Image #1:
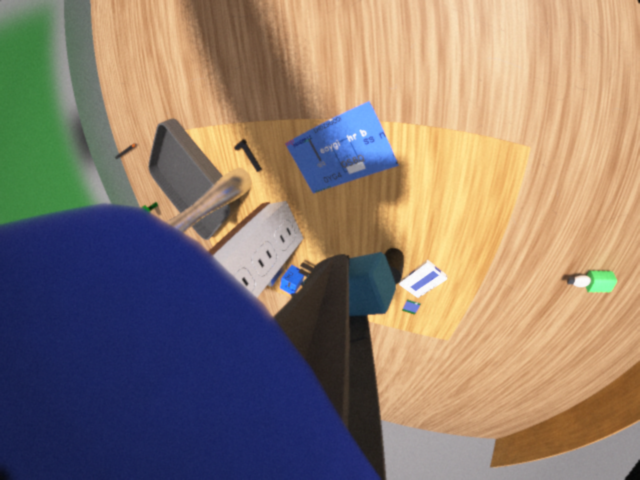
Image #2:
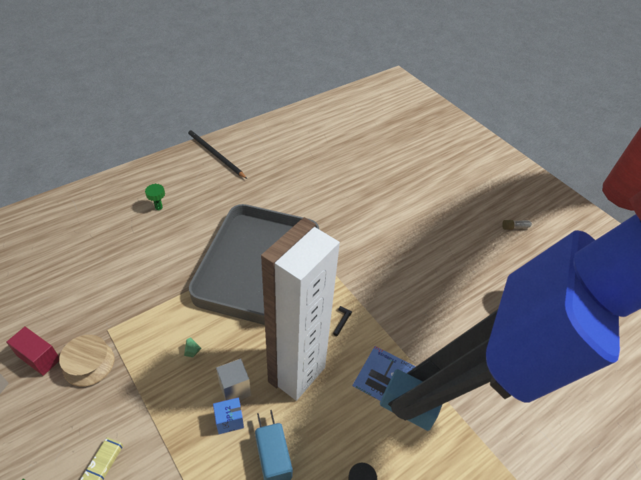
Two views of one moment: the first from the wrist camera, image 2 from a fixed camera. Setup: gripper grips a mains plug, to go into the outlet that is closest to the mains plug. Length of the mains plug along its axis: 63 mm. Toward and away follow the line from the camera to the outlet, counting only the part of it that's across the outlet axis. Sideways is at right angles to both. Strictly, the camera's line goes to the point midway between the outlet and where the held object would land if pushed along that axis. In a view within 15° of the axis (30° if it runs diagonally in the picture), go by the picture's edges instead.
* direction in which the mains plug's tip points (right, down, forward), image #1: [-0.79, 0.22, 0.58]
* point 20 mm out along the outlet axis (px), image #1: (257, 289)
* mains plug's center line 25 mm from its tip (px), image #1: (327, 289)
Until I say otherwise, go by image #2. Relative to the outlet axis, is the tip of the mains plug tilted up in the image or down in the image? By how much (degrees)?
8° down
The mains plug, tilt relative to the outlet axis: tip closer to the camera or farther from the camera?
closer
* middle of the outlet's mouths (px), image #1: (240, 286)
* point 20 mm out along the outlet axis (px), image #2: (330, 350)
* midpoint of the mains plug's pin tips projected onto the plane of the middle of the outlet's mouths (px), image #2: (313, 337)
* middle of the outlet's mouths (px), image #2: (312, 337)
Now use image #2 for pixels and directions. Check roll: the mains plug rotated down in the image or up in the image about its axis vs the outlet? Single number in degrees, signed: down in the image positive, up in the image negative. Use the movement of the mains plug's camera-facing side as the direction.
-10
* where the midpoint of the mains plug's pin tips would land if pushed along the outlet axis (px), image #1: (241, 284)
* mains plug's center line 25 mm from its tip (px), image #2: (395, 390)
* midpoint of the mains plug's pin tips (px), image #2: (368, 376)
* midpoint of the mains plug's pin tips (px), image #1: (297, 292)
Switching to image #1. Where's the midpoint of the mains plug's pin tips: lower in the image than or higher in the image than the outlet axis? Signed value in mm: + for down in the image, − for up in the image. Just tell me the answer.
-2
